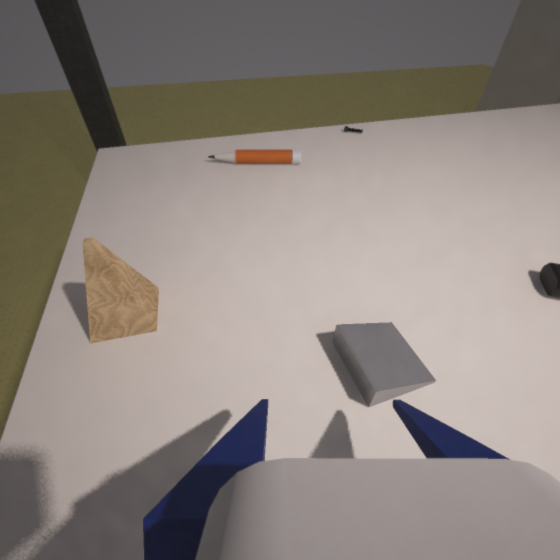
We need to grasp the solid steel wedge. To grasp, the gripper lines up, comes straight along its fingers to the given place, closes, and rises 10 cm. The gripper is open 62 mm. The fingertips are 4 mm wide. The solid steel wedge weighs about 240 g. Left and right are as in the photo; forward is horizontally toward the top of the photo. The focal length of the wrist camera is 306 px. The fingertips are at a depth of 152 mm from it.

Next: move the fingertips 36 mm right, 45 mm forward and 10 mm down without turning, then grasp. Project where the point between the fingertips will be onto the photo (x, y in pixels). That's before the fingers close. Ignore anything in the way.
[377, 338]

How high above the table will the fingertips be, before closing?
26 mm

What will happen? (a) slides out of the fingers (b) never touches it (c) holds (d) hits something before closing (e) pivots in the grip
b
